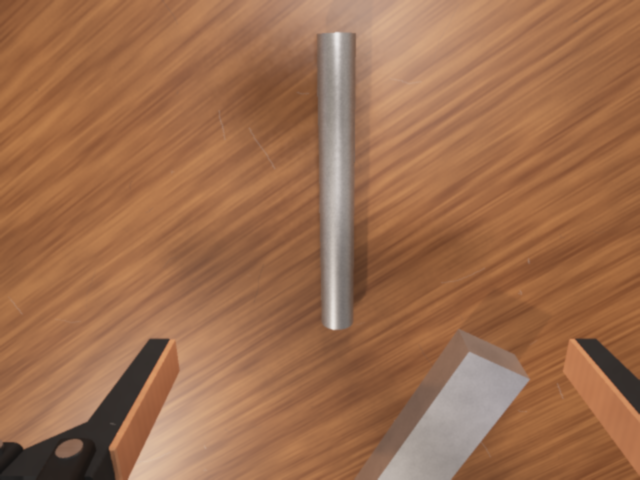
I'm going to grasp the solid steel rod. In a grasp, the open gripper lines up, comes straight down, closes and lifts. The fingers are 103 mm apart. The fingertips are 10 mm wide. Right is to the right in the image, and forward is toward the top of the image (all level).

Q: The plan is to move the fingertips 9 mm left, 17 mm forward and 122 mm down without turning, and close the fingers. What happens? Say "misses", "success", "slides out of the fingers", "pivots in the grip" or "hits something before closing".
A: misses

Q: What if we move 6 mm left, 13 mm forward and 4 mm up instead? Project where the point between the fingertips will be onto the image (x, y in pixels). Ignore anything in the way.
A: (349, 318)

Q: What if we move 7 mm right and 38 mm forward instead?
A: (406, 219)

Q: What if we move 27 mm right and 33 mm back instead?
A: (457, 452)

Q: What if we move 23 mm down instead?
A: (364, 311)
